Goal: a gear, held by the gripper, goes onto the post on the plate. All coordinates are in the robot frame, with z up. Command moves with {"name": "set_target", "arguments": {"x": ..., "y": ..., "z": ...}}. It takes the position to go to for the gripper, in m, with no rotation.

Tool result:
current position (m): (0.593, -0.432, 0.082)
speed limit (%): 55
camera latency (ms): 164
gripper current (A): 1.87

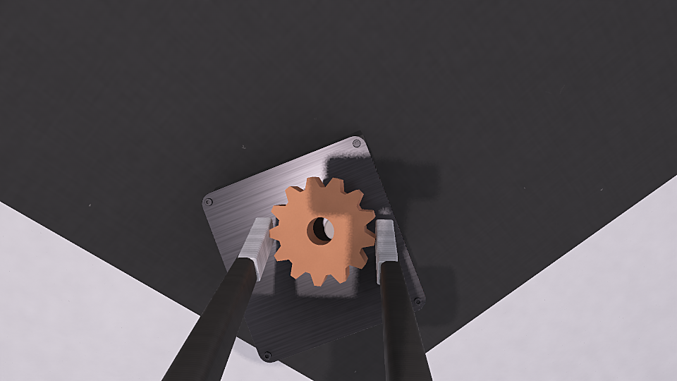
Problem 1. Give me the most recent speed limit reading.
55%
